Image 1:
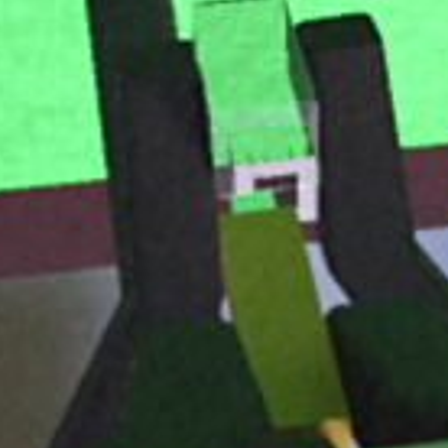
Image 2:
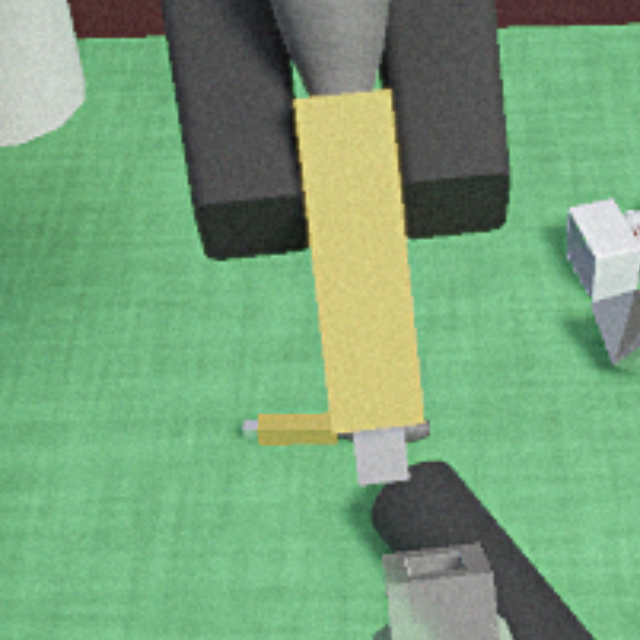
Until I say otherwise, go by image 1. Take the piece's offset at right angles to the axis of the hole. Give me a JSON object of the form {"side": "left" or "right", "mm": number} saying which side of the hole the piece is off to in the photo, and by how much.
{"side": "left", "mm": 2.7}

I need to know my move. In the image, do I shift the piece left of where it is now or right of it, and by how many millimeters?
Right of it, 2.7 mm

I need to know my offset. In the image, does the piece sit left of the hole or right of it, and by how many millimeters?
Left of it, 2.7 mm

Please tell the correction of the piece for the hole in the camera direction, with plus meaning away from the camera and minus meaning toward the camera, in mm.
+4.3 mm

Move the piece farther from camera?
Yes
